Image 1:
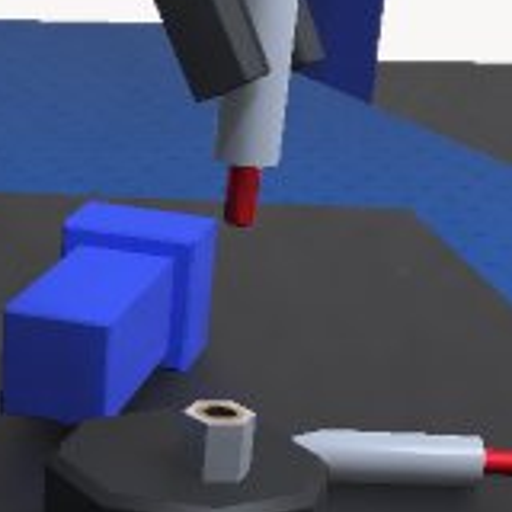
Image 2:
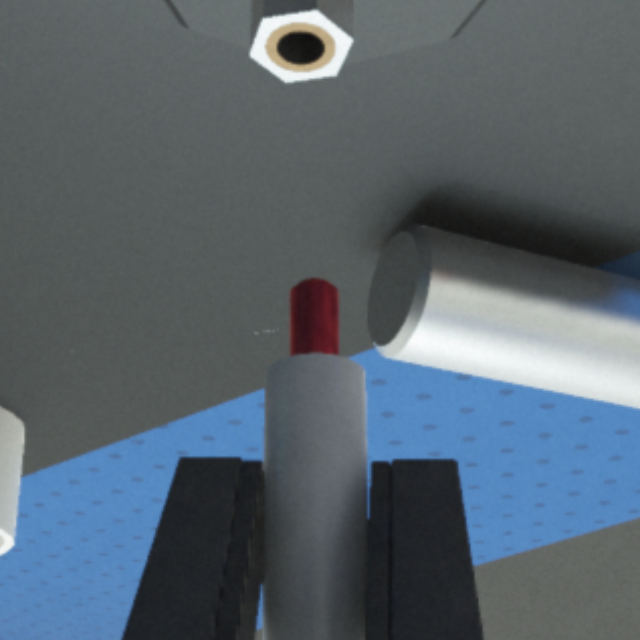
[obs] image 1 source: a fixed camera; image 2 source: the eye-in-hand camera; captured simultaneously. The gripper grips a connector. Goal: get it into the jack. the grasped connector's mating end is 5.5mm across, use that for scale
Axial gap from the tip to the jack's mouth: 33.5 mm
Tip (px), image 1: (238, 224)
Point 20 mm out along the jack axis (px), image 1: (230, 304)
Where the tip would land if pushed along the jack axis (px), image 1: (220, 407)
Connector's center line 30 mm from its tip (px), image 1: (258, 44)
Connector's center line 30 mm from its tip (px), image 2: (316, 540)
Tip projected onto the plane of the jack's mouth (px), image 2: (318, 41)
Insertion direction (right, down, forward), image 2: [0.02, -0.96, 0.29]
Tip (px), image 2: (314, 286)
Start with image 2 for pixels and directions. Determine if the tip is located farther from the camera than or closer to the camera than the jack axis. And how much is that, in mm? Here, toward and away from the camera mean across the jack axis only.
Closer, 1.2 mm
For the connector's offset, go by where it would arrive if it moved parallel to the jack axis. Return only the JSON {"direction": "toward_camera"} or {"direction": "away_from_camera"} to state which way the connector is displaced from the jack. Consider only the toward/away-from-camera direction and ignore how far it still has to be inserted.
{"direction": "toward_camera"}
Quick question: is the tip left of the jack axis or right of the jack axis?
Right
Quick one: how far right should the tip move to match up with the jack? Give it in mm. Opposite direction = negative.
-2.1
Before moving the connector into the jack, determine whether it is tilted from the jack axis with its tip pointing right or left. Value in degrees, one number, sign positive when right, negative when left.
-1
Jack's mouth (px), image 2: (300, 47)
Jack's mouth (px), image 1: (219, 412)
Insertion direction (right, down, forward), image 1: [-0.08, 0.91, 0.42]
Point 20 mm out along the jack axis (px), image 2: (297, 188)
